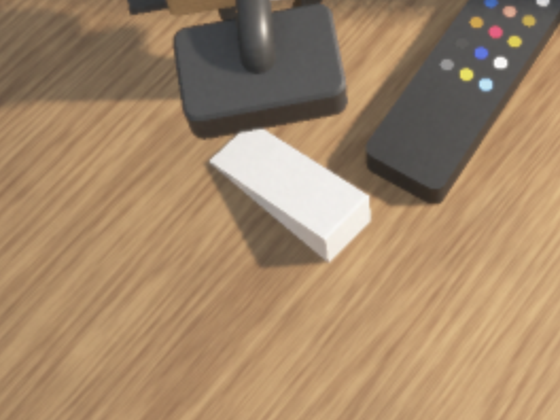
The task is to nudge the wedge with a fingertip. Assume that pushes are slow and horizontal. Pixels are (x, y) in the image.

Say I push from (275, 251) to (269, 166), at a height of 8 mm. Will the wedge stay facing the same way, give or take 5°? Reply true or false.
false
